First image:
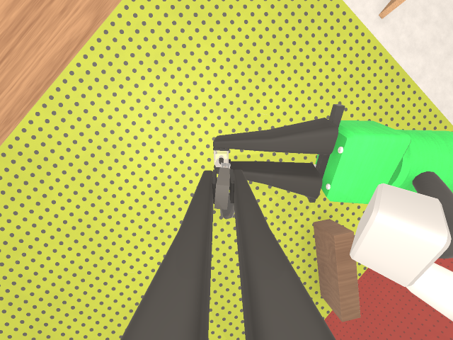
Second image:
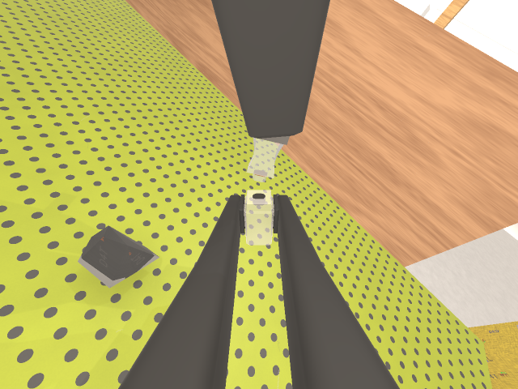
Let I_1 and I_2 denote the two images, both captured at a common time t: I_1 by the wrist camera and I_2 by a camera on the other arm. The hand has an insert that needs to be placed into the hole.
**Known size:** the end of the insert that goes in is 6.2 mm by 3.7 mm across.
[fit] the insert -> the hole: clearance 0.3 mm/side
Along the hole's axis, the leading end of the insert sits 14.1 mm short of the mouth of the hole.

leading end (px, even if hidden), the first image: (225,168)
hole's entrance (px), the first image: (221,160)
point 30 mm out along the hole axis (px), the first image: (221,178)
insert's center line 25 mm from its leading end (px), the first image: (223,179)
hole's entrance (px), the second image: (259,196)
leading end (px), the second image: (258,179)
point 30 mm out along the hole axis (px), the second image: (259,145)
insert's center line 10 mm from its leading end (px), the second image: (263,160)
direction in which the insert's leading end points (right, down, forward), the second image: [-0.19, 0.75, 0.63]
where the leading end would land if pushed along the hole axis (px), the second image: (258,200)
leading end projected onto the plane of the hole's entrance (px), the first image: (224,160)
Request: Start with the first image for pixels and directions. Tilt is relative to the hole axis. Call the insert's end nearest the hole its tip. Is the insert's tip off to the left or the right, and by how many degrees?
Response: The right, 3°
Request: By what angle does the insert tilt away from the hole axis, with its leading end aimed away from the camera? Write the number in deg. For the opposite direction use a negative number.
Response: 11
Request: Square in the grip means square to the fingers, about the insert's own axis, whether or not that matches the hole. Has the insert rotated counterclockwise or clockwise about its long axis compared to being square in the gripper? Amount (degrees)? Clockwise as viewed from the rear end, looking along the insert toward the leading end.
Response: Hard to tell from this view: somewhere between 11° clockwise and 18° counterclockwise. A closer look or another angle would help.
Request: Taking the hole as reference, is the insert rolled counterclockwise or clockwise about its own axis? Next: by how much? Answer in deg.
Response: Unclear from this view: somewhere between 24° clockwise and 5° counterclockwise. I'd look again from closer, or from another side.
